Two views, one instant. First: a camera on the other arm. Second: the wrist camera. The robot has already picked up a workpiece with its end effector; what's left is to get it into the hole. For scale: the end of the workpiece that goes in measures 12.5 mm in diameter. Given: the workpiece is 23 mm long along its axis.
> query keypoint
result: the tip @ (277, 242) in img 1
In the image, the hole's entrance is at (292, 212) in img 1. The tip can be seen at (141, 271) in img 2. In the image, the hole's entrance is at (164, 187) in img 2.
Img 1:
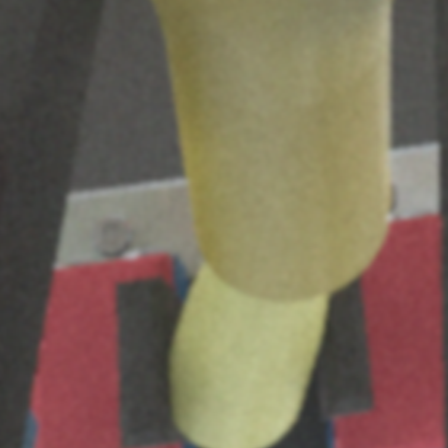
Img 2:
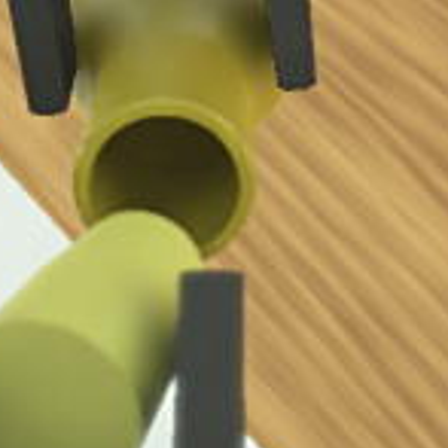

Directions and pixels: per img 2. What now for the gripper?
Tilt the workpiece's back end 13.4° to the right, pivoting on its tip. Move the workpiece 1.2 mm to the right and 3.6 mm nearer to the camera. Then push it straight in.
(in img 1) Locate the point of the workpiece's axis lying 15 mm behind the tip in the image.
(247, 338)
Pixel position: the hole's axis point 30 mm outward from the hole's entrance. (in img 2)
(148, 359)
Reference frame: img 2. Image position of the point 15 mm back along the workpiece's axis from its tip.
(79, 360)
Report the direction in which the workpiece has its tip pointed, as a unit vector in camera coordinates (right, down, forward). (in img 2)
[0.21, -0.30, 0.93]
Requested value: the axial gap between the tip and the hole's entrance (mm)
9.4
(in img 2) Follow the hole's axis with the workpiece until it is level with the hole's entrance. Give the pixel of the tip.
(146, 225)
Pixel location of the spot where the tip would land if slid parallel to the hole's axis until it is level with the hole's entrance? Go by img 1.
(271, 177)
